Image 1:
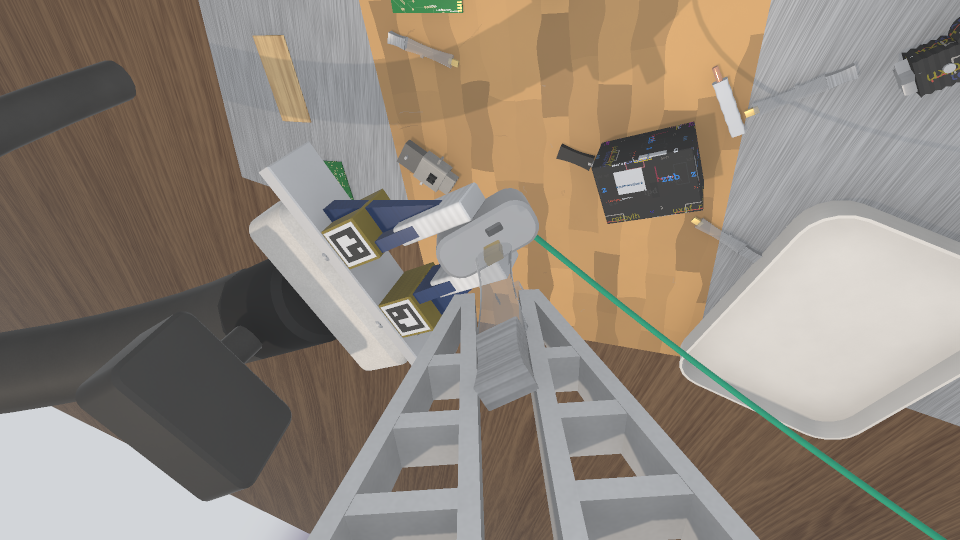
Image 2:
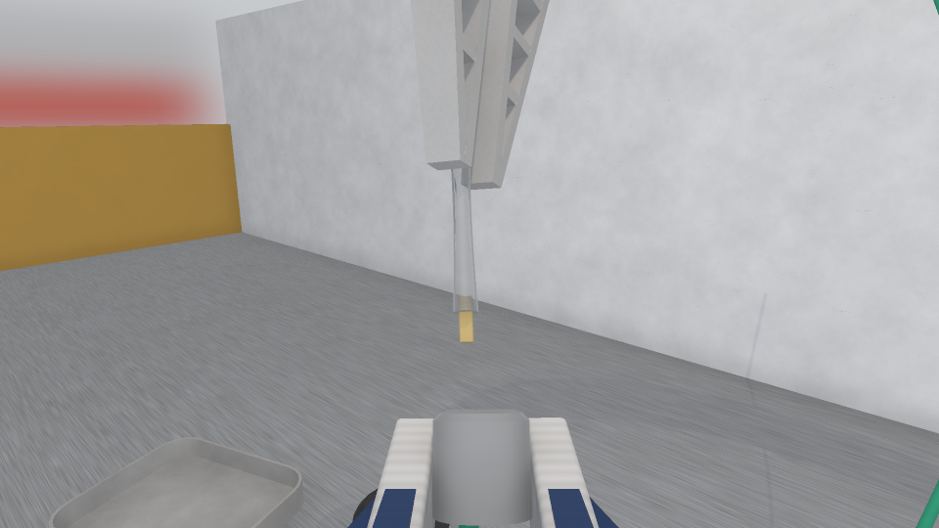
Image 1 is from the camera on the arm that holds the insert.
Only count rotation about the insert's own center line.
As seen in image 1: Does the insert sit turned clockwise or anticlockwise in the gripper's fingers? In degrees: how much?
Anticlockwise, 25 degrees
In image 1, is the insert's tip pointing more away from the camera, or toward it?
Away
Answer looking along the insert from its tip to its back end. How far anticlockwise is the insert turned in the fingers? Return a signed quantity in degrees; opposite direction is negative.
-25
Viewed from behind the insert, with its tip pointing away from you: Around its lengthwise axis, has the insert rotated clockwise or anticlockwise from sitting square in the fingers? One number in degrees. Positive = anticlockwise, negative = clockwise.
25
